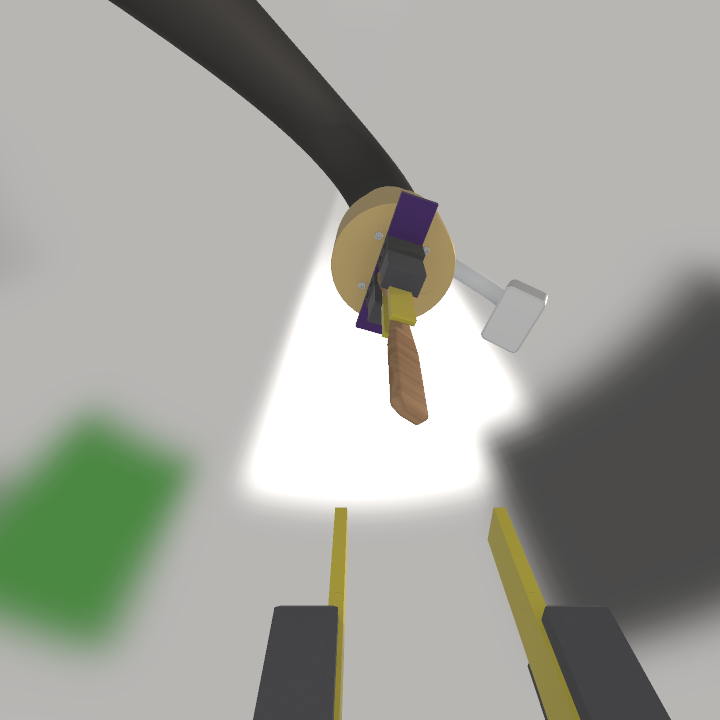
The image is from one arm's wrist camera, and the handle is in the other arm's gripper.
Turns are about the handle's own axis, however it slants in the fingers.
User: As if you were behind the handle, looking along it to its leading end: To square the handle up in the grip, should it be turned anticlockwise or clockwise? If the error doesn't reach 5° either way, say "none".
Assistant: Clockwise

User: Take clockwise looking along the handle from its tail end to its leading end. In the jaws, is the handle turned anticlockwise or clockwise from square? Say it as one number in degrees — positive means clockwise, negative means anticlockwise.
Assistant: -19

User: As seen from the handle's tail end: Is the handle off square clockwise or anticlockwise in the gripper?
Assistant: Anticlockwise
